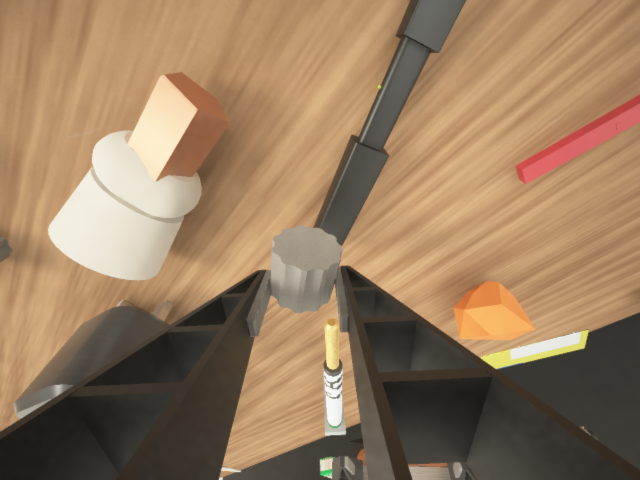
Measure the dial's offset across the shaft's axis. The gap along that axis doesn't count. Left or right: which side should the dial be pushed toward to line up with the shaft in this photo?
right
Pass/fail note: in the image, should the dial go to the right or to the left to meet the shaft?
To the right
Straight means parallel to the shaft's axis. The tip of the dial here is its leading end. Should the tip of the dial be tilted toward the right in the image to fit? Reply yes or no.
yes
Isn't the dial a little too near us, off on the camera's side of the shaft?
Yes
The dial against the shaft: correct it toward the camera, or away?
away
